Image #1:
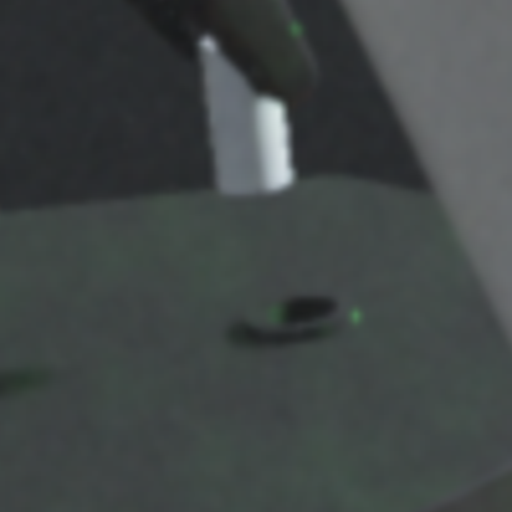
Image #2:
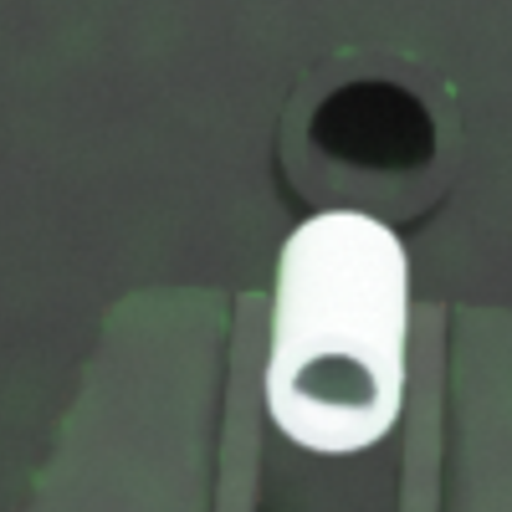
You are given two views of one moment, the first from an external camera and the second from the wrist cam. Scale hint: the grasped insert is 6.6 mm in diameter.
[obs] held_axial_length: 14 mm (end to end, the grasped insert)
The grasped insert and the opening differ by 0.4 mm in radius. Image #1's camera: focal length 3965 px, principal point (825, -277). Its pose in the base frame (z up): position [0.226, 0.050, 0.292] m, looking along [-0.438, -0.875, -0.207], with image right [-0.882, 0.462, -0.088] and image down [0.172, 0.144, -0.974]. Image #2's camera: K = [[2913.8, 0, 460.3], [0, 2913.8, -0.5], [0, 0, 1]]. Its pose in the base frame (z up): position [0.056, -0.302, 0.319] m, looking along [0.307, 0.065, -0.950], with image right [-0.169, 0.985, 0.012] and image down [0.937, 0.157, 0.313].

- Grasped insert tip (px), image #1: (254, 182)
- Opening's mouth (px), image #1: (300, 310)
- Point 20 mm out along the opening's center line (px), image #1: (275, 109)
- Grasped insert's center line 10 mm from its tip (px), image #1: (241, 81)
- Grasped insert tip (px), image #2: (342, 273)
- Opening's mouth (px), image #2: (371, 139)
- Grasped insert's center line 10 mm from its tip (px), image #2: (337, 354)
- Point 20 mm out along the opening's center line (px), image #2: (365, 282)
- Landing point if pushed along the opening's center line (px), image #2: (348, 180)
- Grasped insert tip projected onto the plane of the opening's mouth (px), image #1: (270, 314)
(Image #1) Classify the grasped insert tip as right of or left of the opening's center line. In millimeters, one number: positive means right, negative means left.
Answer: -2.8
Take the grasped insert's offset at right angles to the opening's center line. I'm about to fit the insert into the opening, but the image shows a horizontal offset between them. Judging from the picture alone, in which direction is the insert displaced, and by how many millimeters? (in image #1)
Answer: Left, 2.8 mm.
